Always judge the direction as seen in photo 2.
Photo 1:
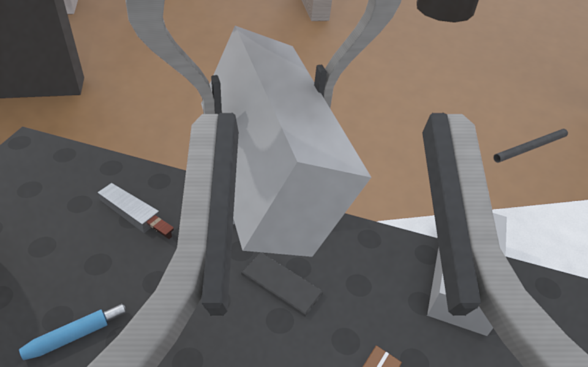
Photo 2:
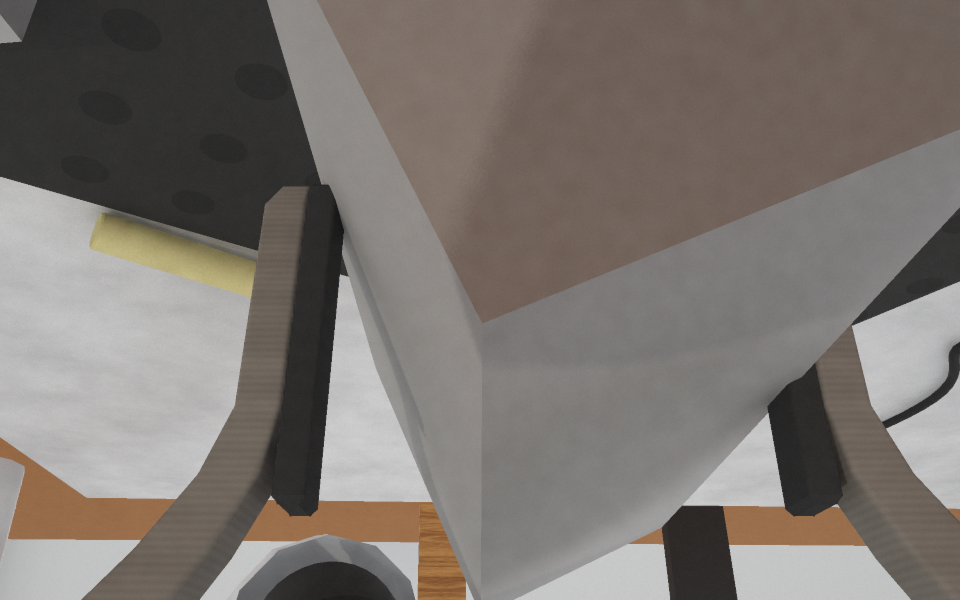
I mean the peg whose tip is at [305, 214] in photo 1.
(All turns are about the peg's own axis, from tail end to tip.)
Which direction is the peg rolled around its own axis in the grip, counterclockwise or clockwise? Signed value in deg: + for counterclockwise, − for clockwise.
24

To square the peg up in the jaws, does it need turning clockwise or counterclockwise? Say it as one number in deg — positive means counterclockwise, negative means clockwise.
-24
